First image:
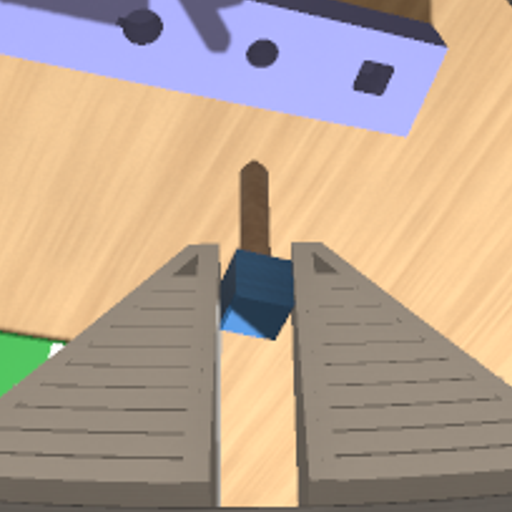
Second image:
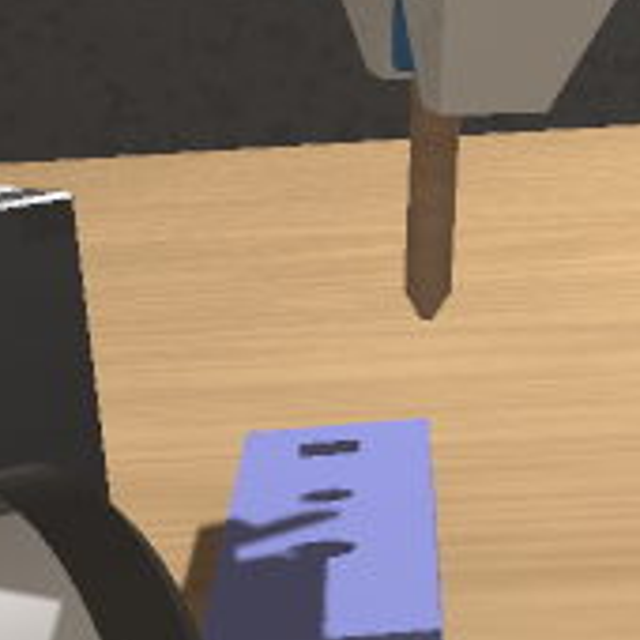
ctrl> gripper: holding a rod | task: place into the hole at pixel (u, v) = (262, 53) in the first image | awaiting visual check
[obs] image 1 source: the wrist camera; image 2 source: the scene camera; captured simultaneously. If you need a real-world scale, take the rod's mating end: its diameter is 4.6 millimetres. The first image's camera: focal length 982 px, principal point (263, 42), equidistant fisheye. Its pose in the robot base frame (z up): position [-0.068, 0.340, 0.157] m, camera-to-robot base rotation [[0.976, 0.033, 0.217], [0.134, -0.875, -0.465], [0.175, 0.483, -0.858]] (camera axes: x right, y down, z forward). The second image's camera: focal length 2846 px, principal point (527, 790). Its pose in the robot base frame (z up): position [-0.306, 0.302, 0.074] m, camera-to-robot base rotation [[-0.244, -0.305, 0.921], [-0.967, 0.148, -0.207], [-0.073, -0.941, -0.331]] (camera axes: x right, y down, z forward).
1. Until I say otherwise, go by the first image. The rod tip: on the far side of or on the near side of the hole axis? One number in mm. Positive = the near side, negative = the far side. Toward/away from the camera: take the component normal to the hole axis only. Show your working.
The first image: leading end at (253, 162), hole at (262, 53)
The second image: leading end at (426, 317), hole at (323, 495)
Let g be the gap along the axis, d the offset away from the first image's camera, and s the offset to the right in the first image
s ≈ -7.0 mm
In the first image it looks 16.6 mm out along the axis: 0.52 g + 0.85 d + 0.03 s = 16.6
In the second image it looks 16.3 mm out along the axis: 0.97 g + 0.12 d + 0.19 s = 16.3
Solving: g = 17.0 mm, d = 9.4 mm
Answer: -9.4
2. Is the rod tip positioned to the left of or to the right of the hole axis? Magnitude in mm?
Left, 7.0 mm
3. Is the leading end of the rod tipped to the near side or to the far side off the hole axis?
Near side
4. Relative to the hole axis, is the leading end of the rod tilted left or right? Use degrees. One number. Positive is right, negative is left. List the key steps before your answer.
Leading end at (253, 162)
30 mm back along its center line: (256, 299)
If it were straight, that would be at (289, 285)
The difference has a component of 36.1 px left
At about 6.97 px/mm, that's 36.1 / 6.97 = 5.2 mm
Its back end leans asin(5.2 / 30) = 10° that way, so its leading end points right
Answer: 10
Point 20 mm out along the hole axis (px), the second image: (304, 295)
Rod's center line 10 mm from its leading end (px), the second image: (431, 217)
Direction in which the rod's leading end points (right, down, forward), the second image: [-0.06, 0.90, 0.44]
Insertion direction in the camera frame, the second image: [0.07, 0.94, 0.33]
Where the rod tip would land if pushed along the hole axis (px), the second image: (440, 487)
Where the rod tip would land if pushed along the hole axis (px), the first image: (238, 107)
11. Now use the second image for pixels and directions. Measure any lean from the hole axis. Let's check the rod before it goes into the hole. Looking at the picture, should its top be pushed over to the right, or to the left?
Left
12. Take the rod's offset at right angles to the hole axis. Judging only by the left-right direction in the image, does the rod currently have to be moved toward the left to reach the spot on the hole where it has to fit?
Yes
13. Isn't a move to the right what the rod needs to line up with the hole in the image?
No
